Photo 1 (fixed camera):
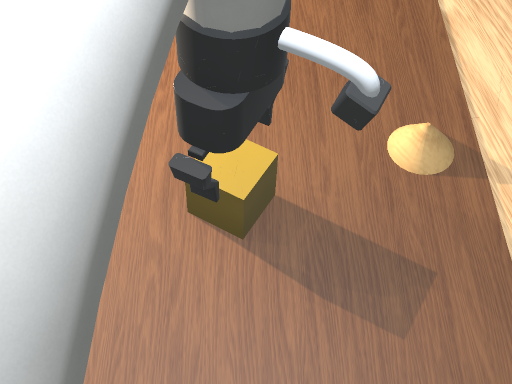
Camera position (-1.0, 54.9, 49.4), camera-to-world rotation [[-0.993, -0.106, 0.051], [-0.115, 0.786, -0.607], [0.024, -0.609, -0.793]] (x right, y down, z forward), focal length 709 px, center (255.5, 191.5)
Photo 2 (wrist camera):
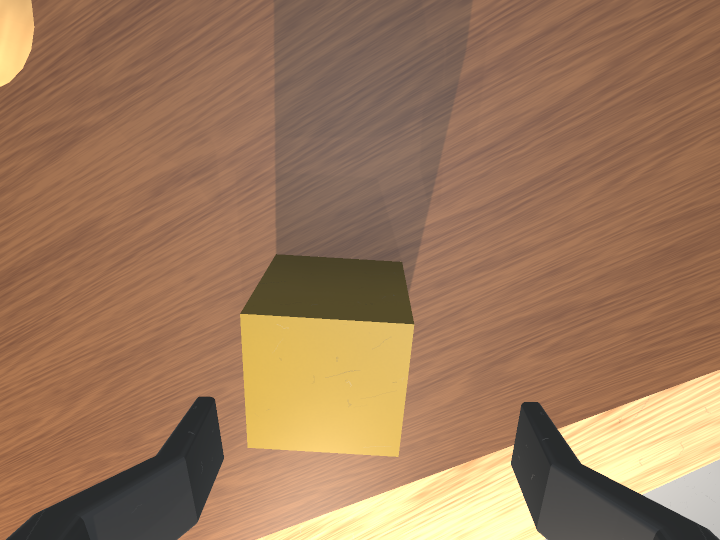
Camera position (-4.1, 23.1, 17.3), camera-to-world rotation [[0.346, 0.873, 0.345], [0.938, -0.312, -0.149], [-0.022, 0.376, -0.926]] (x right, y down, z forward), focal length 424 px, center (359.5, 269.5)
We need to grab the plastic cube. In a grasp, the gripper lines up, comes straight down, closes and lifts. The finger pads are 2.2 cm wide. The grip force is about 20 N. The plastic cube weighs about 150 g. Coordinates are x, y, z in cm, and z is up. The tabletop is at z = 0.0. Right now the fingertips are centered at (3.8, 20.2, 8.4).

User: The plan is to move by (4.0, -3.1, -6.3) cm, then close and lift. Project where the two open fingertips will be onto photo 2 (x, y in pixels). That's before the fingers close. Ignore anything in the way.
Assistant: (244, 411) and (421, 414)

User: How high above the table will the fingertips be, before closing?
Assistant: 2.1 cm

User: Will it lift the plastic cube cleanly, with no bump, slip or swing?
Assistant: No.

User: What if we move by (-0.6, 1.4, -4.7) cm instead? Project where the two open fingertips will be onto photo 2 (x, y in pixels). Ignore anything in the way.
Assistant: (289, 314) and (510, 317)

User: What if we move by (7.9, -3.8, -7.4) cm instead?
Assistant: (272, 459) and (429, 462)

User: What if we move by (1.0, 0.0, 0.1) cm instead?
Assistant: (235, 459) and (525, 465)

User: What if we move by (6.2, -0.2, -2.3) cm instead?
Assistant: (311, 509) and (527, 514)

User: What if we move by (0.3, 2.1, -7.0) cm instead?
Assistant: (322, 302) and (513, 304)

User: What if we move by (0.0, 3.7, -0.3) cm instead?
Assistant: (346, 386) and (652, 391)

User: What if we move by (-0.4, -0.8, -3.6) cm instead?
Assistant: (228, 352) and (456, 355)
